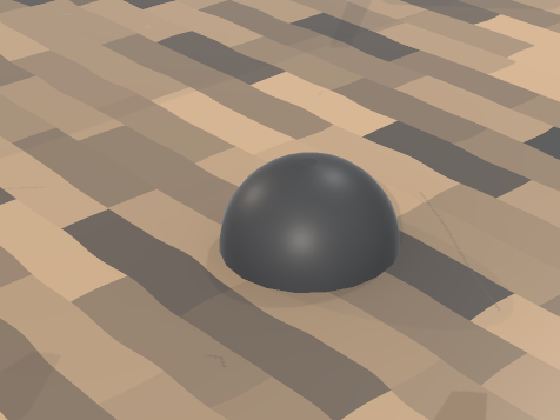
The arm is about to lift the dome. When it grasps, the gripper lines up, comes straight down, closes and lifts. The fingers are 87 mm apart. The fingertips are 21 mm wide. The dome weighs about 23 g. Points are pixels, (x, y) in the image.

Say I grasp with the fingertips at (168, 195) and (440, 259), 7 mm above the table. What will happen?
It's held firmly, and lifts cleanly.
